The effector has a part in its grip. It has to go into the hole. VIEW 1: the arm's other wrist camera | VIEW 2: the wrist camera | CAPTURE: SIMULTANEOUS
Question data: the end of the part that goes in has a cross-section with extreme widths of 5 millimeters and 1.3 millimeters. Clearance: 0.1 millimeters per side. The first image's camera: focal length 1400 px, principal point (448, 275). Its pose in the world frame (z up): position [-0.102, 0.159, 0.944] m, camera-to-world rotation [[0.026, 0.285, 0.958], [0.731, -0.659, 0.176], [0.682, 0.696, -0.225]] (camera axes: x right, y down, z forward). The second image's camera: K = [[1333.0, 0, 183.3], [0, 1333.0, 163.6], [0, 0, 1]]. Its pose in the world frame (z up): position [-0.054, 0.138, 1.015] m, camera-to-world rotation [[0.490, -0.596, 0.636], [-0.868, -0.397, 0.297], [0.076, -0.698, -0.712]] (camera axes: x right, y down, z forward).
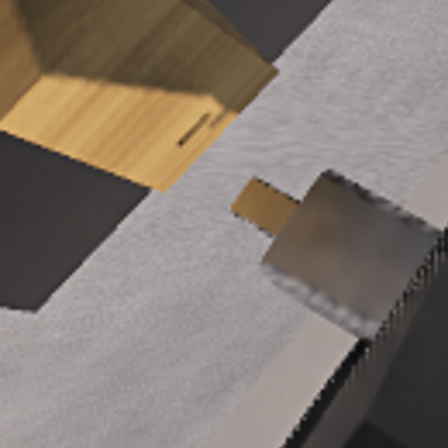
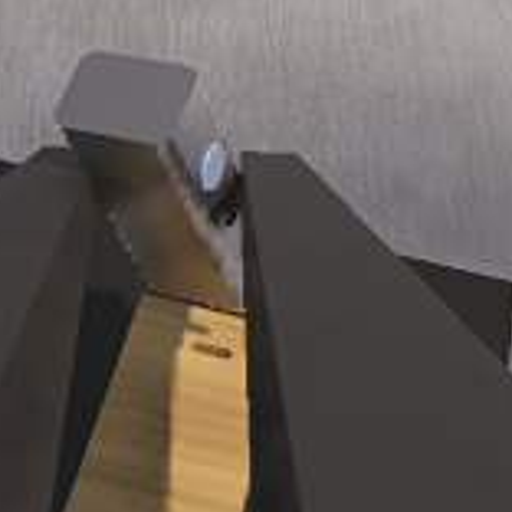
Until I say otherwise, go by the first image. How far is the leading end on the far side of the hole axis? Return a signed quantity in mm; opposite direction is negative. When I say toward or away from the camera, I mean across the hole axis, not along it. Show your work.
The first image: leading end at (243, 195), hole at (194, 128)
The second image: leading end at (227, 305), hole at (211, 350)
Let g be the gap along the axis, d the offset away from the first image's camera, and s the offset to the right in the first image
s ≈ -1.2 mm
In the first image it looks 8.8 mm out along the axis: 0.91 g + 0.41 d = 8.8
In the second image it looks 5.7 mm out along the axis: 0.6 g + 0.77 d + 0.21 s = 5.7
Solving: g = 9.5 mm, d = 0.3 mm
Answer: 0.3
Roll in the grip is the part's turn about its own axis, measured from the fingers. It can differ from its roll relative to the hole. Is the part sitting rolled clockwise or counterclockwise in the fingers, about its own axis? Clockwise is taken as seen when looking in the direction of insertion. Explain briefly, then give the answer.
Across its leading end, its midline runs from (230, 213) to (256, 176)
Square in the fingers, that would run from (234, 215) to (251, 174)
So it's rolled about 20° clockwise
Answer: clockwise
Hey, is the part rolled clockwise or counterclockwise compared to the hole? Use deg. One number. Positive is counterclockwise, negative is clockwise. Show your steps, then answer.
Across its leading end, its midline runs from (230, 213) to (256, 176)
Matched to the hole, that would run from (232, 215) to (254, 175)
So it's rolled about 8° clockwise
Answer: -8
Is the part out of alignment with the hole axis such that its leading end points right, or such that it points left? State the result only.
left
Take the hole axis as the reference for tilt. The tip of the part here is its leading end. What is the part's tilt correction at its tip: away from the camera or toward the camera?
The tip needs 17° toward the camera.
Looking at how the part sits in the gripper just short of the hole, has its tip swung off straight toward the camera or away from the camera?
Its tip has swung 17° away from the camera.
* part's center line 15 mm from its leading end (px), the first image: (343, 253)
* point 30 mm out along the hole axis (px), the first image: (375, 318)
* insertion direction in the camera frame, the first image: [-0.68, -0.70, 0.23]
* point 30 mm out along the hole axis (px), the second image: (235, 188)
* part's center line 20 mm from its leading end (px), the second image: (186, 221)
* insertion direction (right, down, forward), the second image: [-0.08, 0.70, 0.71]
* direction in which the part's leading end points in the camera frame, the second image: [0.25, 0.54, 0.80]
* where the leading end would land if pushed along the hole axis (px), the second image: (220, 352)
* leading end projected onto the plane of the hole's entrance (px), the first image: (187, 136)
